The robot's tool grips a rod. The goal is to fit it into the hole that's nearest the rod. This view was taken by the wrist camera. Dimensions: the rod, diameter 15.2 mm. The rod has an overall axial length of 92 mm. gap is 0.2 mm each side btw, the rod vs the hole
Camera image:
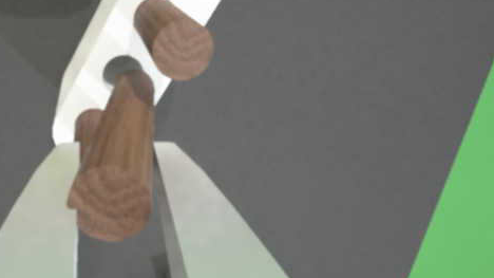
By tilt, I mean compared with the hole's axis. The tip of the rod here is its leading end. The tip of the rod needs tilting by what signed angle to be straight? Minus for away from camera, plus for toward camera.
+6.7°

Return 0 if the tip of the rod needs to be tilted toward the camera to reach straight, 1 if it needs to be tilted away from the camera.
0

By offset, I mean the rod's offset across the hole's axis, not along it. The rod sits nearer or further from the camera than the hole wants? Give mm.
Further, 5.9 mm.

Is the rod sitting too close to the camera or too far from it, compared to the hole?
Too far

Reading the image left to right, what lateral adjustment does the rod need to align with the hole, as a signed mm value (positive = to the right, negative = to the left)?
-2.6 mm

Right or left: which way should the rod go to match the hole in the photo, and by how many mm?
Left, 2.6 mm

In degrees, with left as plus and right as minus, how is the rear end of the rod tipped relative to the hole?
+6.6°

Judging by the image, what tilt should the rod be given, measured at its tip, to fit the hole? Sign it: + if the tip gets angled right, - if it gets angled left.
-6.6°

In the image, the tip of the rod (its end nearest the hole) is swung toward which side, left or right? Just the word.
right
